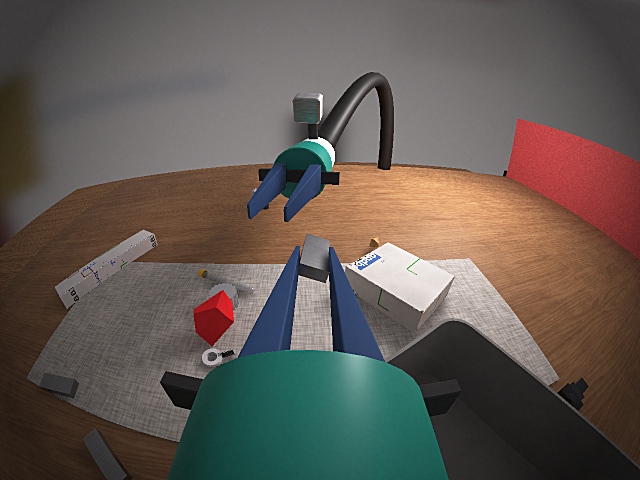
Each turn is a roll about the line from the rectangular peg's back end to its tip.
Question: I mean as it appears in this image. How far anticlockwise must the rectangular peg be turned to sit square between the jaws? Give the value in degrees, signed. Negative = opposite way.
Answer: 15.9
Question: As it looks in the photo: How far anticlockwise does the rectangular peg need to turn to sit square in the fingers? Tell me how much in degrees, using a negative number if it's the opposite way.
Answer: 15.9
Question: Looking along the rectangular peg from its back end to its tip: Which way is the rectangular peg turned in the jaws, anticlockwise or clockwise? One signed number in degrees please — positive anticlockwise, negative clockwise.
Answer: -15.9
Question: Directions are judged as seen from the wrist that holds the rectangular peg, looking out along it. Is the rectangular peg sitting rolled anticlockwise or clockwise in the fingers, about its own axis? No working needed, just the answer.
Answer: Clockwise
